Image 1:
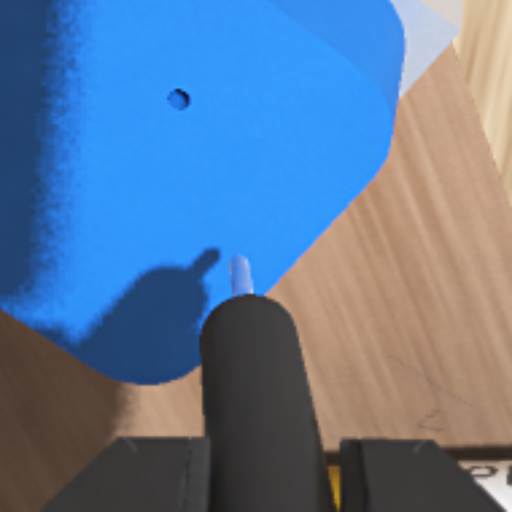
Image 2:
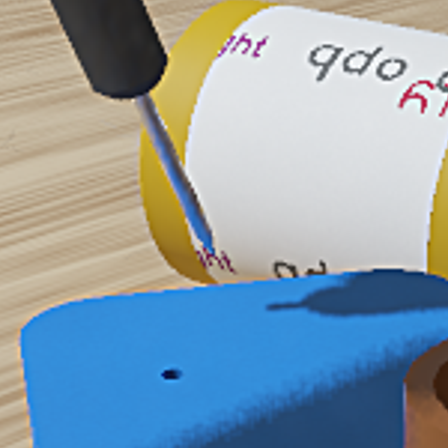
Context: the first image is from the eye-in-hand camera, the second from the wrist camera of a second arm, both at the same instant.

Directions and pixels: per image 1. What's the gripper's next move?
Tilt the grasped item's back end 7 degrees to the left and 18 degrees away from the viewer, pivoting on its tip. Shift the grasped item 13 mm to the left and 13 mm toward the viewer. Then slide it straight in.

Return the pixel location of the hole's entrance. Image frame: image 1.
(179, 99)

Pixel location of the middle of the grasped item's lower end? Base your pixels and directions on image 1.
(237, 255)

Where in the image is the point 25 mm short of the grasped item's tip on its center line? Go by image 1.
(248, 335)

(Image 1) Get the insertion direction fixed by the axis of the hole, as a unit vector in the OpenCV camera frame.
[0.15, -0.45, 0.88]

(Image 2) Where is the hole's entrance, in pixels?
(172, 374)

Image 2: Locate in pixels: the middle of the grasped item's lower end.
(214, 255)

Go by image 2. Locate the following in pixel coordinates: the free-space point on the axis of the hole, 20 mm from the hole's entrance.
(161, 225)

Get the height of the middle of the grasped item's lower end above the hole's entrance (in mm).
8

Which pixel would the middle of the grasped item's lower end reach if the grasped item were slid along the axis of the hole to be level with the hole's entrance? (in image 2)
(217, 311)

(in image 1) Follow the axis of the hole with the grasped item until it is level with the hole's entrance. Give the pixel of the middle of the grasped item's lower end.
(248, 218)
